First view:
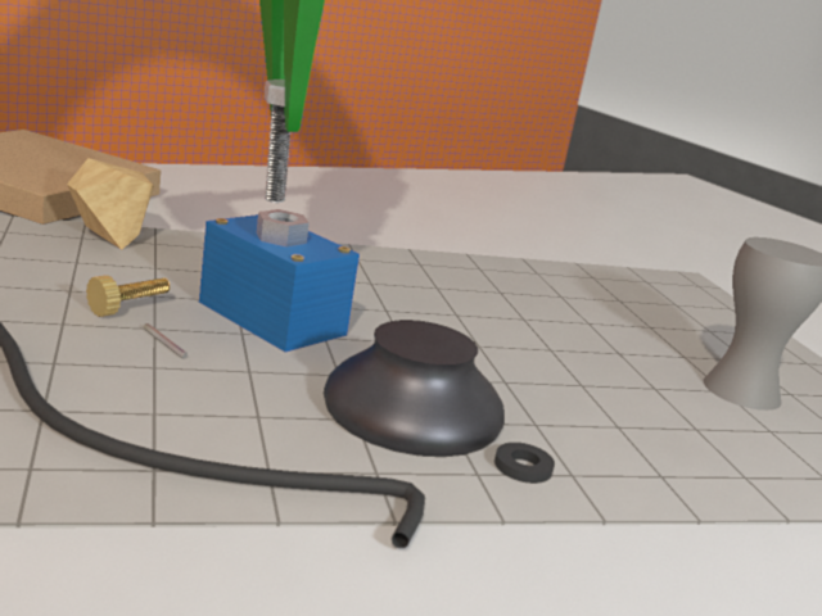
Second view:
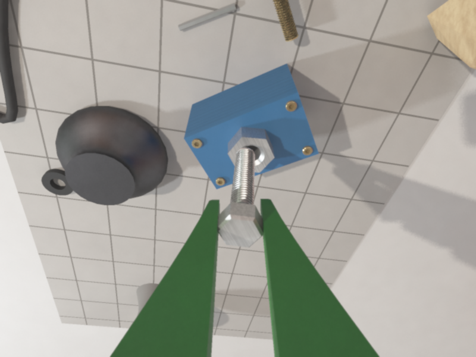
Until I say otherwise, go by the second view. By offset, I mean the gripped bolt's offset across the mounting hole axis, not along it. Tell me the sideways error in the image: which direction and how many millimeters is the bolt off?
Left, 3.0 mm

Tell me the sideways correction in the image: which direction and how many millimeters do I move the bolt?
Right, 3.0 mm

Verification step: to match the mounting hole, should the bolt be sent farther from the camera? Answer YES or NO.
YES

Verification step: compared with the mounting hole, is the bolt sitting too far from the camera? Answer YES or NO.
NO

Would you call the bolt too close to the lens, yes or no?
Yes

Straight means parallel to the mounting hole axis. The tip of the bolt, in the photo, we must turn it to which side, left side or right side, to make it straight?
left

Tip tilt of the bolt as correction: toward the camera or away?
As correction, the tip should be tilted 4° toward the camera.
